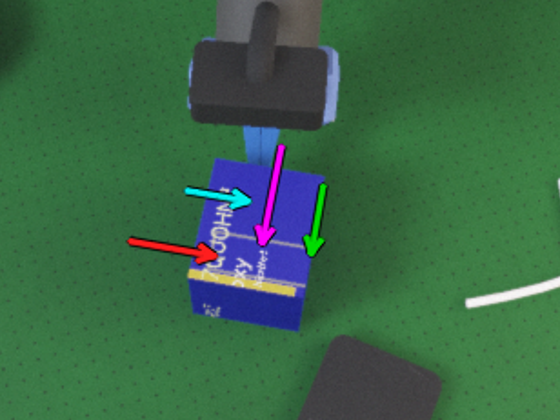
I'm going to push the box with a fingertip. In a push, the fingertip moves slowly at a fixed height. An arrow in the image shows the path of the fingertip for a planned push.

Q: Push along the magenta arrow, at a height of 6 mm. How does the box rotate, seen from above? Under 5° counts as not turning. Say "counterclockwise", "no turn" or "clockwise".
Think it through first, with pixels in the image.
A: The push goes from (281, 147) to (262, 242).
In the image, it goes mostly down.
The center of mass is at (257, 246). Projected to the push's height, it's at (257, 261).
The push's line passes through the center of mass.
Pushing down, through the center of mass, slides it with almost no turn.
Answer: no turn
